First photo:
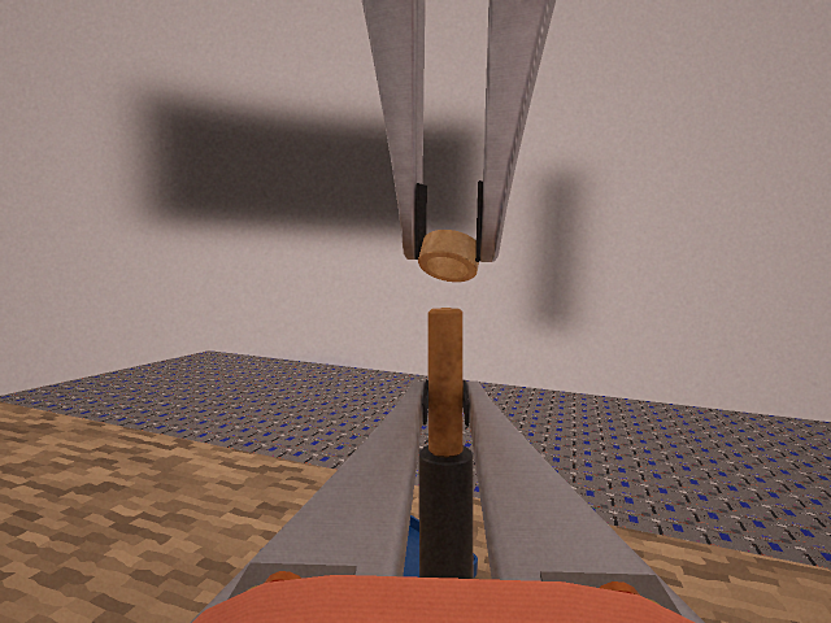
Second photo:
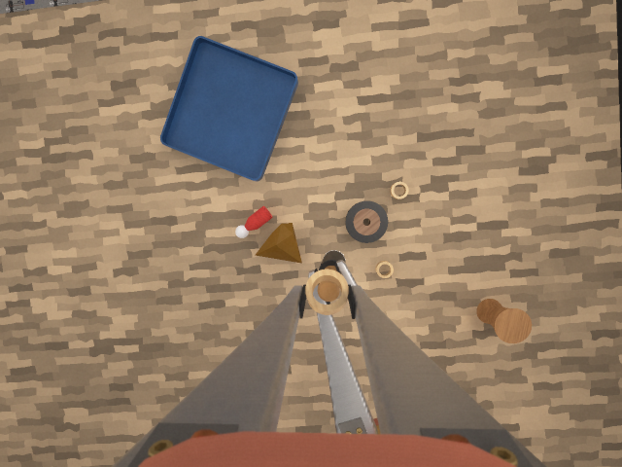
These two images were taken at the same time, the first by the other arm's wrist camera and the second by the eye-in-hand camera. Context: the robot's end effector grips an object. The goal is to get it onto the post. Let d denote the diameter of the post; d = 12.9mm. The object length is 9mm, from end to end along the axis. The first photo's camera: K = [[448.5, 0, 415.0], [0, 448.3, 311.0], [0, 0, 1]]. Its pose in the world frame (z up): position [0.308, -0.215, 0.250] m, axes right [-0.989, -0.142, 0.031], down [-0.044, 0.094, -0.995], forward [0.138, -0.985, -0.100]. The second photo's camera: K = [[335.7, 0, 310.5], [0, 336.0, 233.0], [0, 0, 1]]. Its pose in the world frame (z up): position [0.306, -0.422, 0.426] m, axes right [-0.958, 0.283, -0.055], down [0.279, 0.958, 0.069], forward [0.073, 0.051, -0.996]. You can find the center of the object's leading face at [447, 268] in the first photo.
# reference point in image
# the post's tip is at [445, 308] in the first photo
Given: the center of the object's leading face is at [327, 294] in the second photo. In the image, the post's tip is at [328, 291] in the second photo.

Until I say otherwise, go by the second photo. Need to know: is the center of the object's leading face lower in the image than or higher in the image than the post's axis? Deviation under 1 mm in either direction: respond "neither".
higher
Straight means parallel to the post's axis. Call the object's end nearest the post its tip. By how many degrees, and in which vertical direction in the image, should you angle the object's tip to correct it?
30.0° up
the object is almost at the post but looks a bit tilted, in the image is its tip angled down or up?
its tip is angled down.
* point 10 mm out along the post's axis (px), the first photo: [445, 281]
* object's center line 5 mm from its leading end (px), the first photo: [449, 256]
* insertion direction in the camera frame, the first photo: [0.01, 1.00, 0.08]
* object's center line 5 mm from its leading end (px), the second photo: [327, 291]
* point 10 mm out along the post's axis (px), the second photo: [327, 295]
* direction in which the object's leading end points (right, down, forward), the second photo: [0.06, 0.44, 0.90]
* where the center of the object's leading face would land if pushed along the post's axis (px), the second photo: [328, 288]
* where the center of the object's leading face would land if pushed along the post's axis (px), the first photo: [447, 308]
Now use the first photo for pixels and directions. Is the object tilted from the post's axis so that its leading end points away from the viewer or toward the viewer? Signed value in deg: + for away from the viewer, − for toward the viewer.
-28.0
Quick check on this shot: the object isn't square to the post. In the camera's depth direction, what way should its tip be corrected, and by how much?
Away from the camera, 28.0°
